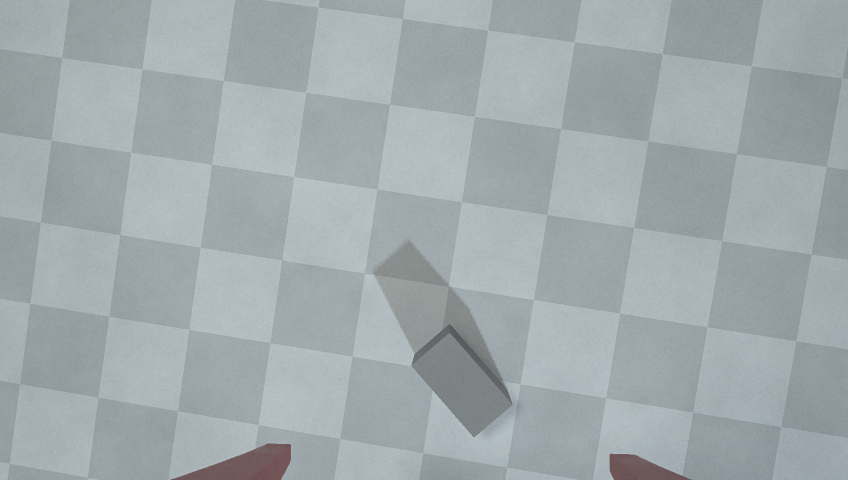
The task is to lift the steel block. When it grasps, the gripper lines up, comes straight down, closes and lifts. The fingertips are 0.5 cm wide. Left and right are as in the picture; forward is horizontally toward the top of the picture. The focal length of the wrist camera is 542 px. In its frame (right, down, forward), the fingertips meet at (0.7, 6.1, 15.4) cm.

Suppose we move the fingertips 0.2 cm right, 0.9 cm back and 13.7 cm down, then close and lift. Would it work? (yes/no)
yes

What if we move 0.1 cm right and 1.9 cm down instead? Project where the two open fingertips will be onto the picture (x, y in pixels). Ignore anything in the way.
(311, 428) and (595, 436)

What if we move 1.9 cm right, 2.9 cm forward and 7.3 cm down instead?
(385, 312) and (604, 316)

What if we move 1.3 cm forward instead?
(290, 406) and (609, 415)

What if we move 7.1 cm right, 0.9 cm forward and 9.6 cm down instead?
(505, 348) and (707, 352)
